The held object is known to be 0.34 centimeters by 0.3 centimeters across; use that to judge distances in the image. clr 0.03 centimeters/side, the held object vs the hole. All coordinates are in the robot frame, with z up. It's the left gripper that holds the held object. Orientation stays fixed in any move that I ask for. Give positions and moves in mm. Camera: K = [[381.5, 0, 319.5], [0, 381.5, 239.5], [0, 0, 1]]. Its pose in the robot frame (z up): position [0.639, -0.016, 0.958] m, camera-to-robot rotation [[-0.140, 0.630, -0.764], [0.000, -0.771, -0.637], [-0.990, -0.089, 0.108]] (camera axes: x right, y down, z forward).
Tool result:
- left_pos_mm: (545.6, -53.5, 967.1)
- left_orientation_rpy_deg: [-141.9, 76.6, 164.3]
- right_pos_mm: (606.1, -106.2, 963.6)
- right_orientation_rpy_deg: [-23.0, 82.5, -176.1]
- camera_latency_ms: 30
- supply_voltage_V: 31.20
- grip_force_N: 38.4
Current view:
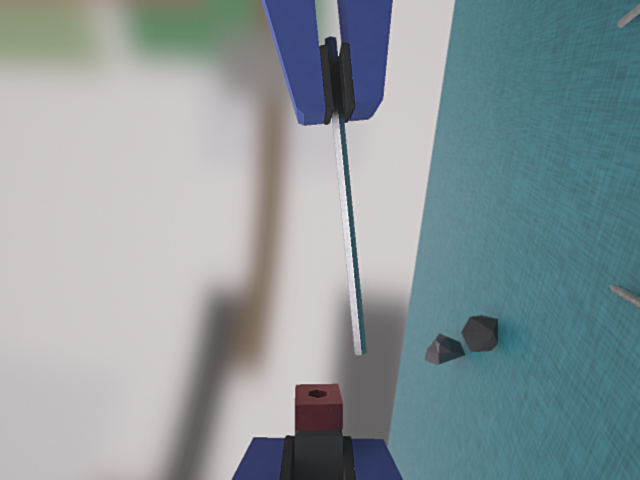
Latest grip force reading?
38.4 N
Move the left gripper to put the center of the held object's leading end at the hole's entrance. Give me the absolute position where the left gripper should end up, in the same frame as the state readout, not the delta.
(563.8, -43.1, 975.8)
